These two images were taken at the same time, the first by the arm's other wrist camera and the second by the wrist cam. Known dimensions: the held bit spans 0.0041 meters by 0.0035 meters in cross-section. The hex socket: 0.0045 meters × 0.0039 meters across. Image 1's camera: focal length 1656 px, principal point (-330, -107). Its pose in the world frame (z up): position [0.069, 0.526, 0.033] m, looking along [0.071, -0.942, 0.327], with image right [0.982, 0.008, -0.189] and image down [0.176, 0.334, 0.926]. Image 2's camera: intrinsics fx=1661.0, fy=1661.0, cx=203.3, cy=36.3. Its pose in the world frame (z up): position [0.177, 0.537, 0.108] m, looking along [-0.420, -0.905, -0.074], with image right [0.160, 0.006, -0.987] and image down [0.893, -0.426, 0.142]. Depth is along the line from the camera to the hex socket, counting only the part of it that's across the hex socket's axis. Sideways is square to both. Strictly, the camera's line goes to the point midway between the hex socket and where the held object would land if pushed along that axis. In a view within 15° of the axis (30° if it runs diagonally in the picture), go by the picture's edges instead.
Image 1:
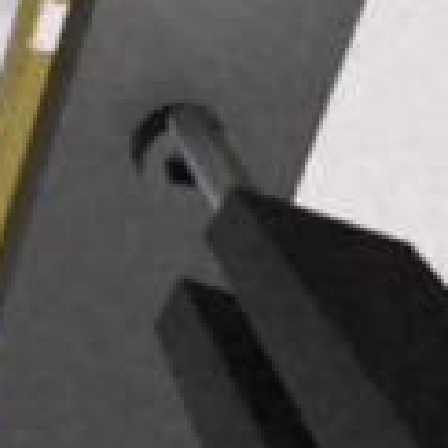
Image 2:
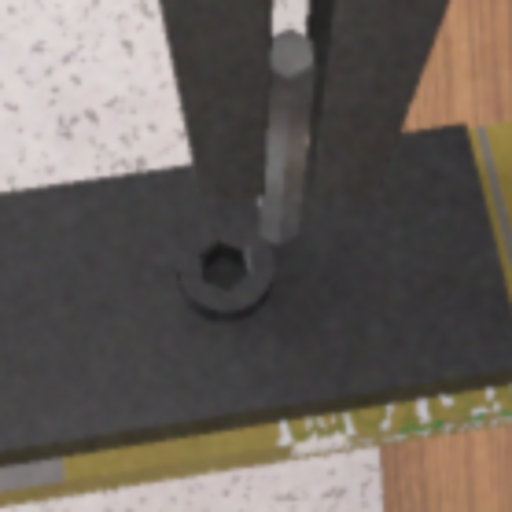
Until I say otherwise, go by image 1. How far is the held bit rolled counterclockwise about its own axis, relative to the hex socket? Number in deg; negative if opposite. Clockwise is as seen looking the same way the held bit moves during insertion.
-9
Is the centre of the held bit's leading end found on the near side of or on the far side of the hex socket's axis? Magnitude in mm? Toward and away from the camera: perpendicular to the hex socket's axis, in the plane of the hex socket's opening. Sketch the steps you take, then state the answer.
Image 1: tip at (187, 119), hex socket at (190, 165)
Image 2: tip at (278, 225), hex socket at (225, 264)
Let g be the gap along the axis, d the offset away from image 1's camera, and s the offset to the right in image 1
s ≈ 2.0 mm
In image 1 it looks -3.7 mm out along the axis: 0.55 g + 0.83 d - 0.01 s = -3.7
In image 2 it looks 3.8 mm out along the axis: 0.3 g - 0.81 d - 0.51 s = 3.8
Solving: g = 1.5 mm, d = -5.4 mm
=> Near side, 5.4 mm
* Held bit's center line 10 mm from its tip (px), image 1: (221, 175)
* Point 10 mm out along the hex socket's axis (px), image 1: (224, 221)
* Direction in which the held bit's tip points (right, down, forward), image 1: [0.00, -0.36, 0.93]
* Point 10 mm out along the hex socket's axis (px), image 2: (227, 229)
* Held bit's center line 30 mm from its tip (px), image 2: (287, 99)
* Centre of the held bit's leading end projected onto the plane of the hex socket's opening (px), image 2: (277, 231)
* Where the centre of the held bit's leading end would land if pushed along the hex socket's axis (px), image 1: (182, 111)
